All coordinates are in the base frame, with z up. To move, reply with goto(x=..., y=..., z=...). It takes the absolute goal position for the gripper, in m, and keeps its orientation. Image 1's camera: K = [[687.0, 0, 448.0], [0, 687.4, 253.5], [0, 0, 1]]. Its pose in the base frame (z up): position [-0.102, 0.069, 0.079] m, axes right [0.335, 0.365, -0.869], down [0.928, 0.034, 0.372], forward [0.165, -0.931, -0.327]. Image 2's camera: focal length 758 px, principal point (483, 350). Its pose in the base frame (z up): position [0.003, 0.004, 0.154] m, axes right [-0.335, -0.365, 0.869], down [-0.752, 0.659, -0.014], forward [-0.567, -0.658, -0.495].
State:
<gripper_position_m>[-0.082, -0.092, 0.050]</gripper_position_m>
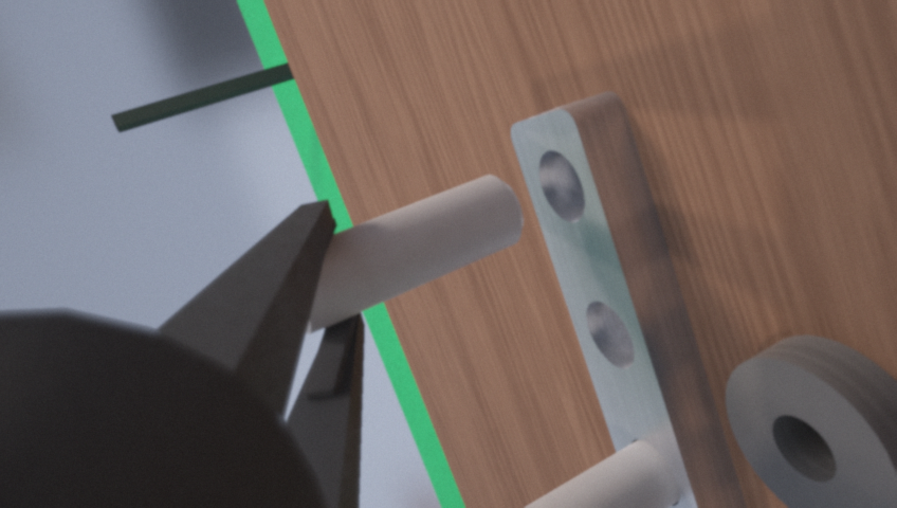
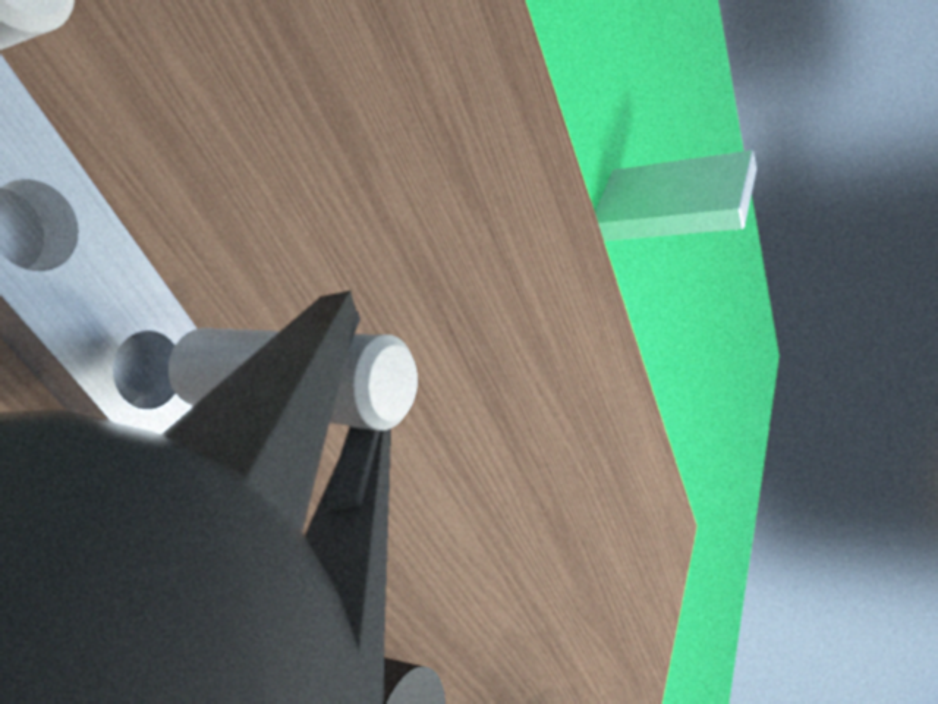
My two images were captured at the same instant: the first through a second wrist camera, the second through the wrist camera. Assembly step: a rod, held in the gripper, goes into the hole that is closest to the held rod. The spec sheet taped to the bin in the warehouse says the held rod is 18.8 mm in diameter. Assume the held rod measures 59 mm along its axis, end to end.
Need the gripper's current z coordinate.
0.050
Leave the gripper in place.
goto(x=-0.082, y=-0.092, z=0.050)
